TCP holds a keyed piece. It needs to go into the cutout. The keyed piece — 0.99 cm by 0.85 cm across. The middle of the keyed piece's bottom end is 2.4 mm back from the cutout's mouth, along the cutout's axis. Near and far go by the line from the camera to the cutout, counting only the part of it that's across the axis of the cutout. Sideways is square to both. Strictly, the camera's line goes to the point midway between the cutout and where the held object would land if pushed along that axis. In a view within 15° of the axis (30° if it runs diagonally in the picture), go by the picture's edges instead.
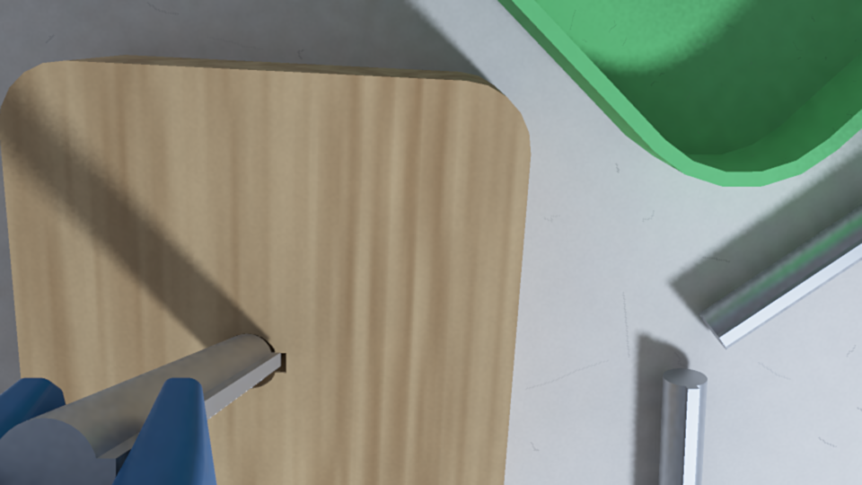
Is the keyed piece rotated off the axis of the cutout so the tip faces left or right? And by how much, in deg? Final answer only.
8° right
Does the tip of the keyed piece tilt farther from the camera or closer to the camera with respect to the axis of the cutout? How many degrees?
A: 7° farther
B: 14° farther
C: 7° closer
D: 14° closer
B
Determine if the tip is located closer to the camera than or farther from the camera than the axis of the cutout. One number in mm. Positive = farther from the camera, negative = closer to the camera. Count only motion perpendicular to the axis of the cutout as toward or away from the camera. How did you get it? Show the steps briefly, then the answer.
Tip at x=246, y=359, cutout at x=248, y=361
Gap along the axis ≈ 2.4 mm
Pushed straight in, it lands at x=249, y=353
Its miss has a component of 7.1 px closer to the camera
Scale that way ≈ 5.46 px/mm
Offset = 7.1 / 5.46 = 1.3 mm
=> -1.3
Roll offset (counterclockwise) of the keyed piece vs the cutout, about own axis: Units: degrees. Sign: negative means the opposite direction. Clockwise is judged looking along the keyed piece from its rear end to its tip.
3
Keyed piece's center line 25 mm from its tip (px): x=205, y=382
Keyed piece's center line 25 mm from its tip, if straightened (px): x=206, y=432
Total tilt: 16°
